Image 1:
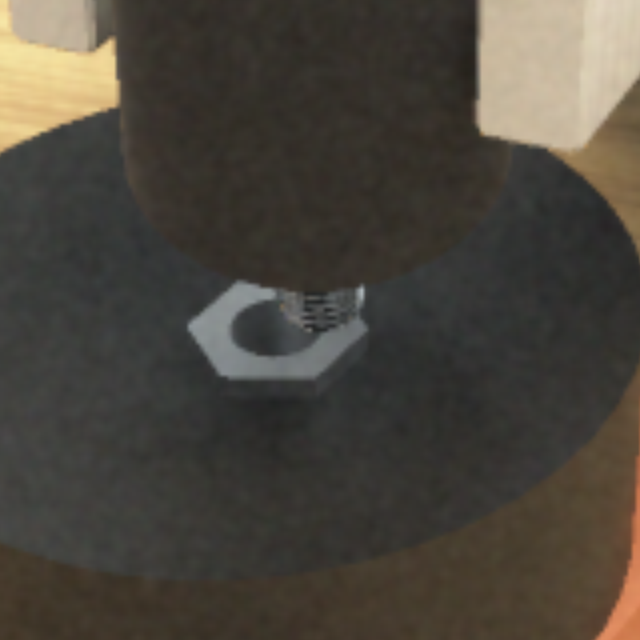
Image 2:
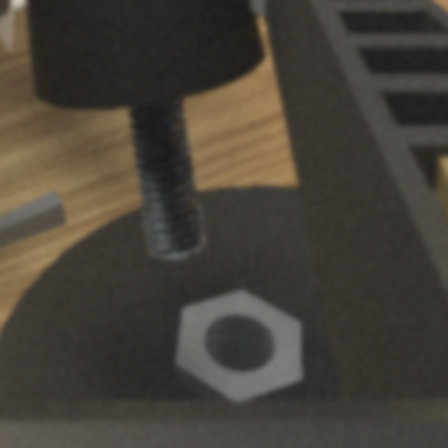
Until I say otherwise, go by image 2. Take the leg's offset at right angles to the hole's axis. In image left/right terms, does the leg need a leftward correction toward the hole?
No

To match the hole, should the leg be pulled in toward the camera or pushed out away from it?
Pulled in

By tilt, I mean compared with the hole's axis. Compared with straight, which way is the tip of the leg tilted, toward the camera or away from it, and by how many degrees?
Toward the camera, 14°

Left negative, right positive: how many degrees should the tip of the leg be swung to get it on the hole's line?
-10°
